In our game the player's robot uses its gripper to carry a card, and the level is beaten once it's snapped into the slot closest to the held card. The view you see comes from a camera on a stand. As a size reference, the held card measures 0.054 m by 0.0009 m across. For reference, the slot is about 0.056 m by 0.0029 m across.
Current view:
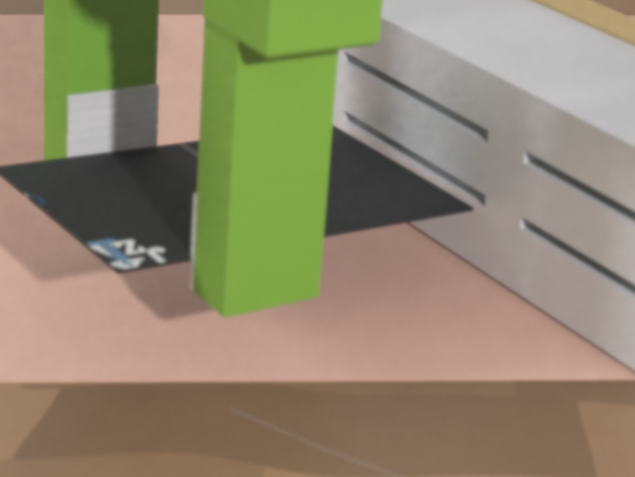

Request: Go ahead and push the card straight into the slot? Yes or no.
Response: No. Swing the card's tail end 6 deg down in the image and 6 deg farther from the camera, pivoting on its tip. Move the card 1.2 mm up in the image. Then guide it straight in.
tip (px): [398, 164]
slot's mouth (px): [410, 156]
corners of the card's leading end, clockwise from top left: [334, 125], [470, 204], [469, 208], [334, 128]
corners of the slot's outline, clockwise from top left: [343, 110], [485, 195], [485, 207], [343, 121]
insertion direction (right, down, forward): [0.82, -0.26, 0.51]
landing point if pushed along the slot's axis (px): [412, 161]
